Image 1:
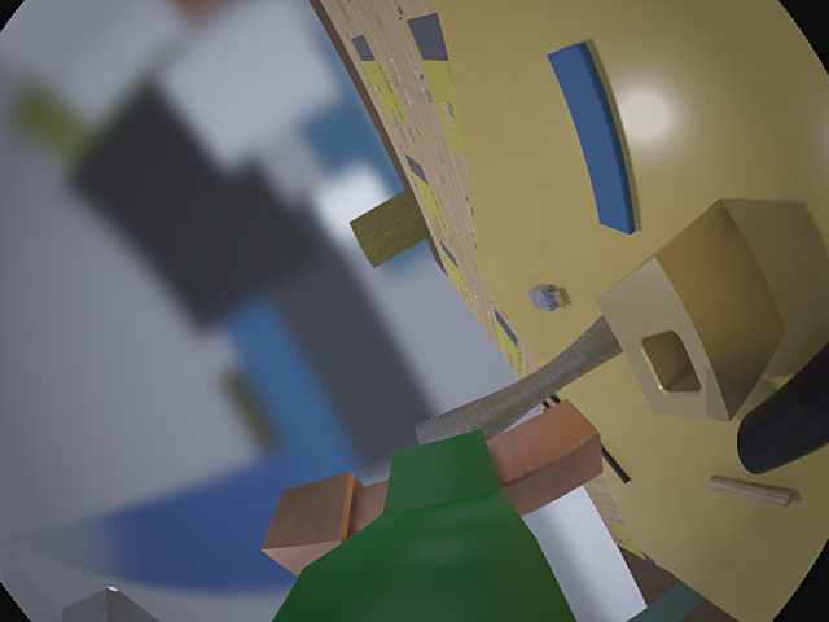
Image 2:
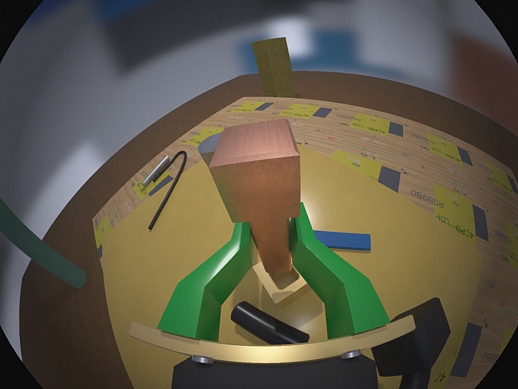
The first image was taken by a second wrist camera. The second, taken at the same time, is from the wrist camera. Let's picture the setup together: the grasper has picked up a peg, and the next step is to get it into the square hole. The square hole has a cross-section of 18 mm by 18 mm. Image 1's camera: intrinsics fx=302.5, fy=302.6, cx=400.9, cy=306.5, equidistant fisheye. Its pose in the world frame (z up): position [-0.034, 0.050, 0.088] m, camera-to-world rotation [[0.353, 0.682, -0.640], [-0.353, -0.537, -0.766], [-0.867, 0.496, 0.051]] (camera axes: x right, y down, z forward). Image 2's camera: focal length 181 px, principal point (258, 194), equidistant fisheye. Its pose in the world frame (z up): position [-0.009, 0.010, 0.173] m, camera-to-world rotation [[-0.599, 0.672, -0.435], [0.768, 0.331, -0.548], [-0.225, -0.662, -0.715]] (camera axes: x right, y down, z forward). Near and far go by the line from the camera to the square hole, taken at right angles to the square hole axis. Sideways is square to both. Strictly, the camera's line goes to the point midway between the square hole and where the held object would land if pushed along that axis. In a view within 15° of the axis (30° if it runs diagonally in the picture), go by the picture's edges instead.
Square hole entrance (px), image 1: (668, 365)
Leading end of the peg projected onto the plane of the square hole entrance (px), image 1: (667, 365)
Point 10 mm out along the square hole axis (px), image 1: (645, 388)
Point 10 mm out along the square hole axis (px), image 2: (282, 270)
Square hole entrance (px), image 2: (283, 274)
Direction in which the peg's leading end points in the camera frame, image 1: [0.90, -0.43, -0.08]
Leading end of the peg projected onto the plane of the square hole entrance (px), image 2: (283, 274)
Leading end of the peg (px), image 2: (277, 260)
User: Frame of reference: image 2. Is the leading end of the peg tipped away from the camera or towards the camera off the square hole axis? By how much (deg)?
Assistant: 1° towards
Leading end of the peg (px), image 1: (585, 435)
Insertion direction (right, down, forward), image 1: [0.87, -0.50, -0.05]
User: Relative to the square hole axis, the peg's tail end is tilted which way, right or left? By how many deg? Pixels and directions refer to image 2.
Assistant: 4° right
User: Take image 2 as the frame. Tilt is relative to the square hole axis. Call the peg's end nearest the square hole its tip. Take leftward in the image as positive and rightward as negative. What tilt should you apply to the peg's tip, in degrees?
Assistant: -4°
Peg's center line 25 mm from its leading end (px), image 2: (274, 240)
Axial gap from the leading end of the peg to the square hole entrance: 30 mm
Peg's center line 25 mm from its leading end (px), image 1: (490, 485)
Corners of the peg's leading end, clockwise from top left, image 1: (564, 396), (599, 432), (603, 475), (573, 438)
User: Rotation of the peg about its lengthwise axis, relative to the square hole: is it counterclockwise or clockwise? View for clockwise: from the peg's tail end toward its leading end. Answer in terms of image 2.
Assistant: Clockwise
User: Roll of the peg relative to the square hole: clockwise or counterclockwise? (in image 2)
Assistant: Clockwise
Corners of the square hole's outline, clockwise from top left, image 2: (267, 271), (287, 259), (300, 277), (279, 290)
